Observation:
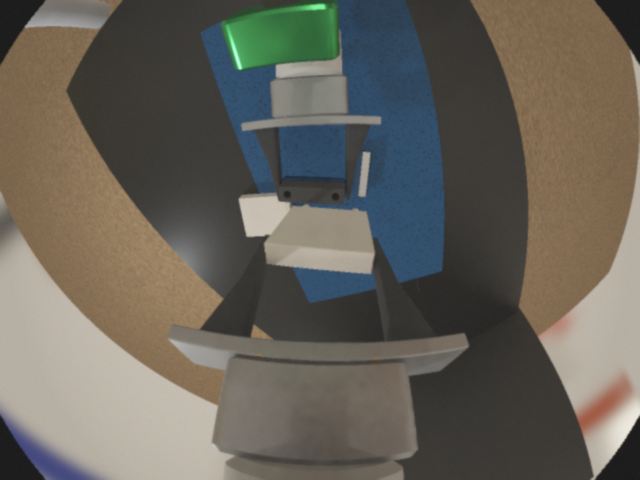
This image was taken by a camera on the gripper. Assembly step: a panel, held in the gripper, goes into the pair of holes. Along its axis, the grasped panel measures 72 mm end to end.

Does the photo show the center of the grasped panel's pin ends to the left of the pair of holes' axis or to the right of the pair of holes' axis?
right
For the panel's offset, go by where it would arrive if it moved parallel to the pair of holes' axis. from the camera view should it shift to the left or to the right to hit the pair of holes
to the left
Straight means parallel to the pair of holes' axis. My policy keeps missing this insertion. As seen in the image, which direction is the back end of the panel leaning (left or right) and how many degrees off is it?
Left, 4 degrees
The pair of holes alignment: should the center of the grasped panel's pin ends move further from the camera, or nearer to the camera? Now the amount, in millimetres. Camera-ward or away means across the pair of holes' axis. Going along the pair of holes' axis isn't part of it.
nearer, 7.3 mm
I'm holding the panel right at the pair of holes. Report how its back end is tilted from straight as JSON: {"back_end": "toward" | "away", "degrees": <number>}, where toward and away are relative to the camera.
{"back_end": "toward", "degrees": 6}
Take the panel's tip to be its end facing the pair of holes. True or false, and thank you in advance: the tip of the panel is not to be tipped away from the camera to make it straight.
True
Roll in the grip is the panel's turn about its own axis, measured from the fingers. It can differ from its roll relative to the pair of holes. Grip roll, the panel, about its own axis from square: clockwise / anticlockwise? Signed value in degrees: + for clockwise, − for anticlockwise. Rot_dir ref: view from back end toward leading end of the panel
+1
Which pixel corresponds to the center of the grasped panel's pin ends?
(330, 209)
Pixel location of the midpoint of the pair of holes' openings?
(311, 195)
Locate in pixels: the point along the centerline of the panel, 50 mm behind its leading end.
(323, 238)
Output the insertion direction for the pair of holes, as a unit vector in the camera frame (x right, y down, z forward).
[0.07, -0.54, 0.84]
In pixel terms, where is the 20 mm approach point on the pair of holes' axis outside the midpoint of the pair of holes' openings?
(308, 206)
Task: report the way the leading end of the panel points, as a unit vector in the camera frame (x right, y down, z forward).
[0.12, -0.43, 0.89]
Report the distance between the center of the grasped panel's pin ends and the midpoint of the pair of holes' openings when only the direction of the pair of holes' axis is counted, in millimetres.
2.7 mm
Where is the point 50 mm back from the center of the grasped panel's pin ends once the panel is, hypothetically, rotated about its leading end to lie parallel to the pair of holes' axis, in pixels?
(327, 248)
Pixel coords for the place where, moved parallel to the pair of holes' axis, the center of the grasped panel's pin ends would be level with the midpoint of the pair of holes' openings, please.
(330, 208)
